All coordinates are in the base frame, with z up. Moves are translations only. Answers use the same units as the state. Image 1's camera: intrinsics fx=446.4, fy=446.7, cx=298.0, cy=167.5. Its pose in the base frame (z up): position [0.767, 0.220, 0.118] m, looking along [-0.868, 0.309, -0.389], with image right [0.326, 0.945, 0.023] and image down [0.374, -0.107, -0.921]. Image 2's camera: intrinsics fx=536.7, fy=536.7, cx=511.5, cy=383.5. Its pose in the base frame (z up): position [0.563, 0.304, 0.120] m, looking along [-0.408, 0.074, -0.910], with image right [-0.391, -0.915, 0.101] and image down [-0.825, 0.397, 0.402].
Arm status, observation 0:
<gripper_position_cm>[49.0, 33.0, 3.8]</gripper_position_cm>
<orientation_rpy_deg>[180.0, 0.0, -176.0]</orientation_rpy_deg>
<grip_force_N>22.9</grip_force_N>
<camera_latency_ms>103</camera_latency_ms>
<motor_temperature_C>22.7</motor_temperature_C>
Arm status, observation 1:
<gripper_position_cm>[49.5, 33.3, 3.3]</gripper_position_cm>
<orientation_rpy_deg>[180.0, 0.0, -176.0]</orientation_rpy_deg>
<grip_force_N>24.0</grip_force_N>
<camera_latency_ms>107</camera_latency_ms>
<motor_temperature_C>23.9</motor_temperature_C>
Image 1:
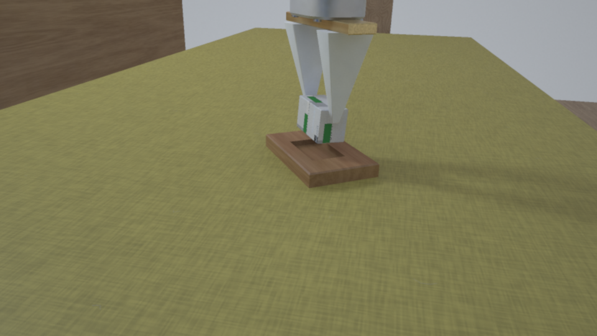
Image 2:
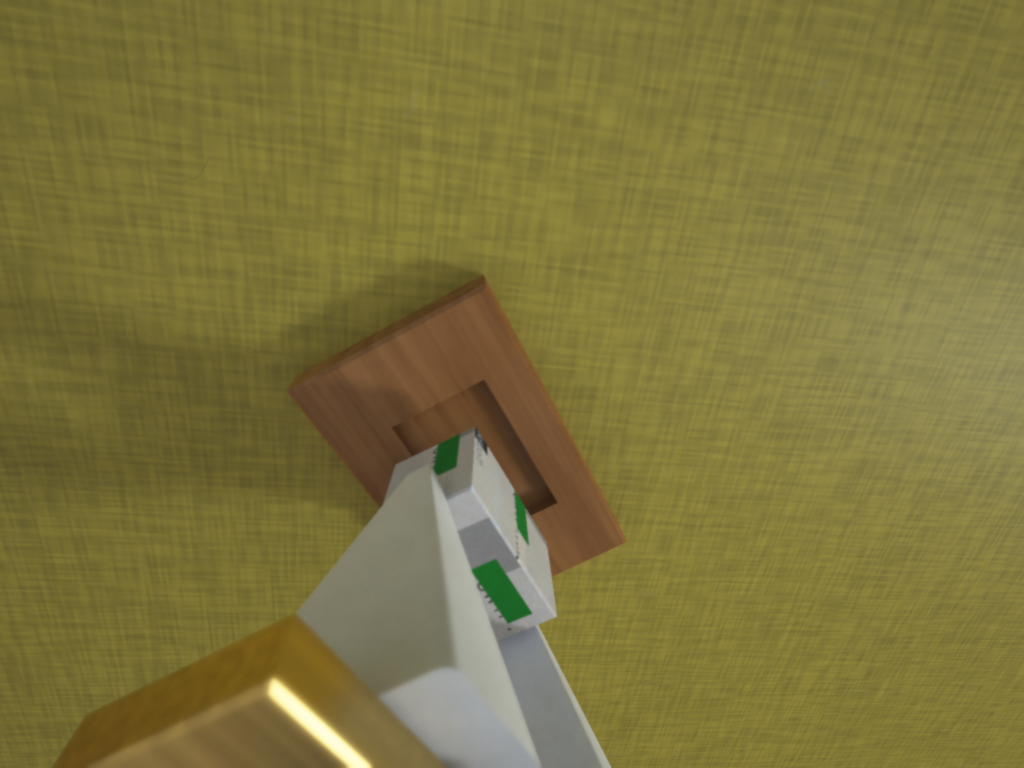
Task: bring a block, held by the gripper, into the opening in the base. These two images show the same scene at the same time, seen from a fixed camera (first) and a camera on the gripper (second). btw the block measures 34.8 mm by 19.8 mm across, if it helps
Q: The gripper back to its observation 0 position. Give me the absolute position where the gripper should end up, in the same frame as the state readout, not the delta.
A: [49.0, 33.0, 3.8]
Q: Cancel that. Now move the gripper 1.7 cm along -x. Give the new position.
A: [47.8, 33.3, 3.3]
